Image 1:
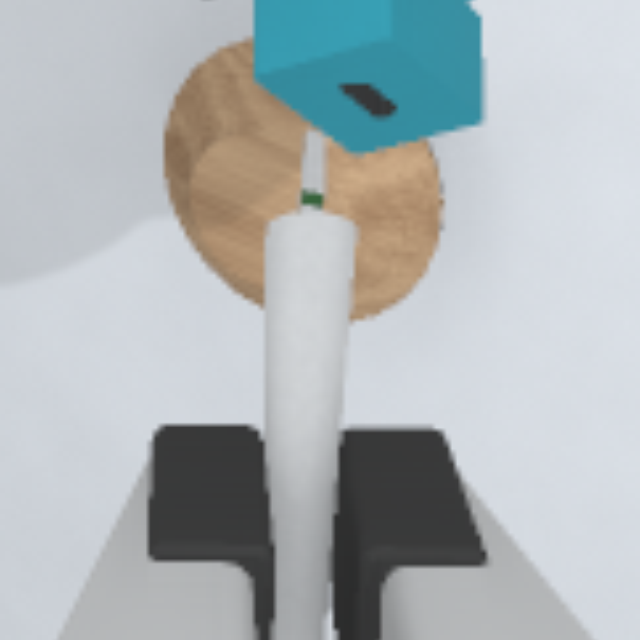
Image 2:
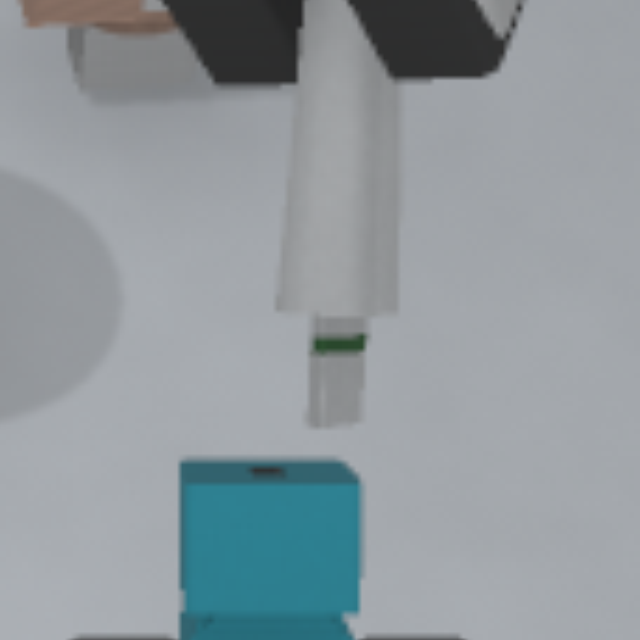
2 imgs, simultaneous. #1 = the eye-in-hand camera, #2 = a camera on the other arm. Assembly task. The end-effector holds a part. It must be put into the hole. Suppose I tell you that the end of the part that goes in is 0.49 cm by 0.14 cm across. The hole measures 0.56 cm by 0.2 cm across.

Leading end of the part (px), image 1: [314, 146]
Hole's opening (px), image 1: [371, 100]
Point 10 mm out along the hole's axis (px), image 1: [372, 244]
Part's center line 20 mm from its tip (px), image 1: [301, 441]
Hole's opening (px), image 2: [267, 471]
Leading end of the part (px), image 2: [331, 425]
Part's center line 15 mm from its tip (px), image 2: [345, 159]
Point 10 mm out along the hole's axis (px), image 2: [269, 298]
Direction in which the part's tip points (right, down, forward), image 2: [-0.04, 0.98, 0.21]
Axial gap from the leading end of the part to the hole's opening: 3 mm
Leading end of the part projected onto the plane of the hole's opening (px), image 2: [330, 473]
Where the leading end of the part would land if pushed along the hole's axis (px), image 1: [314, 107]
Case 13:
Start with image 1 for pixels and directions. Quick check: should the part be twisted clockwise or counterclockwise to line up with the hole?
counterclockwise
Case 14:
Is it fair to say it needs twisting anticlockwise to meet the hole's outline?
Yes
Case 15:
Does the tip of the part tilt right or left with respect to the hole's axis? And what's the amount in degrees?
2° right
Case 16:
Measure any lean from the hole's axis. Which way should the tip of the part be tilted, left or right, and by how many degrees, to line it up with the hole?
Left, 2 degrees
